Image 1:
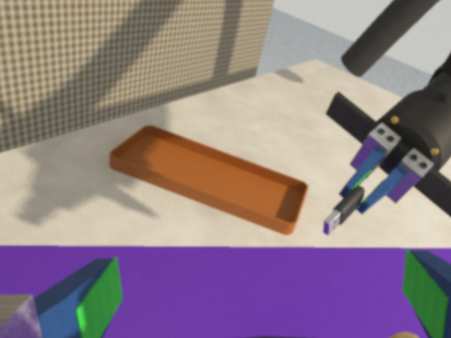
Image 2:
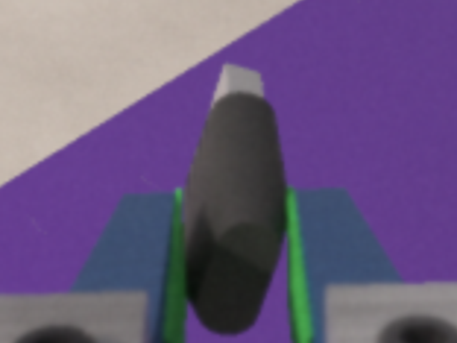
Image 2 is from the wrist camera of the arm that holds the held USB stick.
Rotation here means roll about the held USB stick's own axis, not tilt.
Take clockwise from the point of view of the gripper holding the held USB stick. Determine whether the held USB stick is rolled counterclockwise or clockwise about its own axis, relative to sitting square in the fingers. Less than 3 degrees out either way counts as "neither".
clockwise
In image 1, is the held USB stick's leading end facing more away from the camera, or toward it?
toward
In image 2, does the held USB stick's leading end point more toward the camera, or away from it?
away
